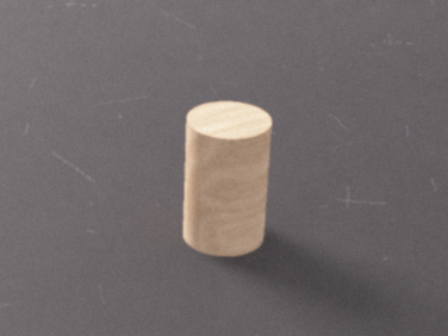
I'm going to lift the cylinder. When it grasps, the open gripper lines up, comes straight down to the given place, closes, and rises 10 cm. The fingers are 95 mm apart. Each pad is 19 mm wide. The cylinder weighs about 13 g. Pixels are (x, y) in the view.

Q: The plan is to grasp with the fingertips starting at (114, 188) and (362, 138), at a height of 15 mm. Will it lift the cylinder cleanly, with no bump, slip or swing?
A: No.
